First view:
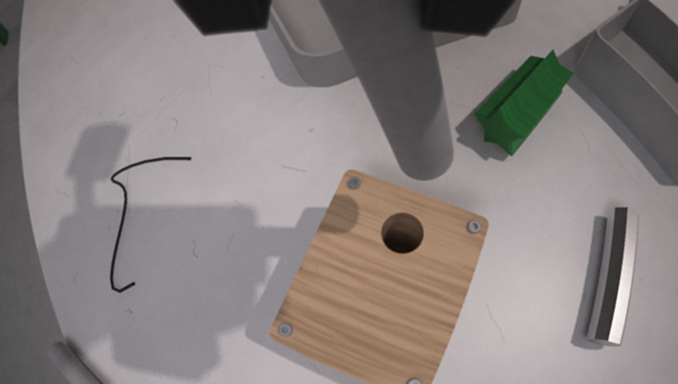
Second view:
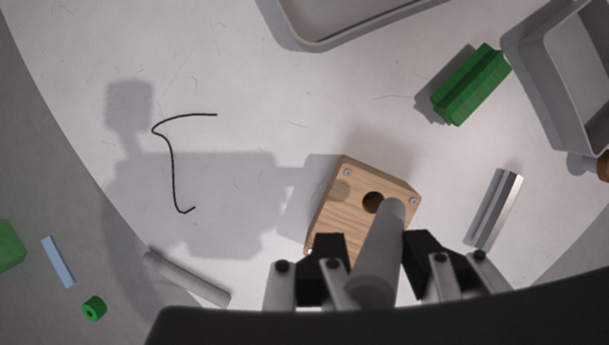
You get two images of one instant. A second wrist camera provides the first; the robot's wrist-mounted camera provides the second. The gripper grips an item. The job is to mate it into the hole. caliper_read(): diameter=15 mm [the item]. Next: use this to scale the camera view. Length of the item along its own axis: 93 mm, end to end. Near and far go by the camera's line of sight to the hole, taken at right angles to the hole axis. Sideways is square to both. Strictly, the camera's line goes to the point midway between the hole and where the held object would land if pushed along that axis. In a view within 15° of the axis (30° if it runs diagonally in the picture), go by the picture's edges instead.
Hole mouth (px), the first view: [402, 232]
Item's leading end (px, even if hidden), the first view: [426, 158]
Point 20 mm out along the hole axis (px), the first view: [406, 215]
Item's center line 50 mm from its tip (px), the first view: [375, 5]
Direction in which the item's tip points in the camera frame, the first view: [0.35, 0.39, 0.85]
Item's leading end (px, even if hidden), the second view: [392, 210]
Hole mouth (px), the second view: [373, 202]
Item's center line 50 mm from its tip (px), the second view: [383, 244]
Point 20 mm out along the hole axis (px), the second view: [377, 211]
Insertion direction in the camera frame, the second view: [0.08, -0.18, 0.98]
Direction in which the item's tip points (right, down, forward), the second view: [0.33, -0.15, 0.93]
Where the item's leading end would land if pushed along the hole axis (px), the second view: [380, 191]
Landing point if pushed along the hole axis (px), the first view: [413, 212]
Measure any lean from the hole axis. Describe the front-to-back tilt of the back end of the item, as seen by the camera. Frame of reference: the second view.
Leaning toward the camera
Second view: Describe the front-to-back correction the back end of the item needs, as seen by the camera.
Leaning away from the camera
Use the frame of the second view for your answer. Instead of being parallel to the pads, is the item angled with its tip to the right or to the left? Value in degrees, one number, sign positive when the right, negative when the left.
19
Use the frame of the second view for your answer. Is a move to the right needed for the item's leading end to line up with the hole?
No
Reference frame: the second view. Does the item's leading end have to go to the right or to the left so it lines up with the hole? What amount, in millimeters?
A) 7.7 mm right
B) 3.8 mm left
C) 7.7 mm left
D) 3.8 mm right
C
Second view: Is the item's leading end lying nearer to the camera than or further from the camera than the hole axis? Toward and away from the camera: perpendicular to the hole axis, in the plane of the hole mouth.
Nearer
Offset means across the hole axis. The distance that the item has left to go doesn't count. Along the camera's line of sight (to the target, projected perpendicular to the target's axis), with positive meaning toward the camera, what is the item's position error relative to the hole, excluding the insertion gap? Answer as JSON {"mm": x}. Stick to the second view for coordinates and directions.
{"mm": 4.7}
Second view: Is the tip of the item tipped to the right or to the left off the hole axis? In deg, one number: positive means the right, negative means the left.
12
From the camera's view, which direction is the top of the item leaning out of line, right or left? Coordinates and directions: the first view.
Left
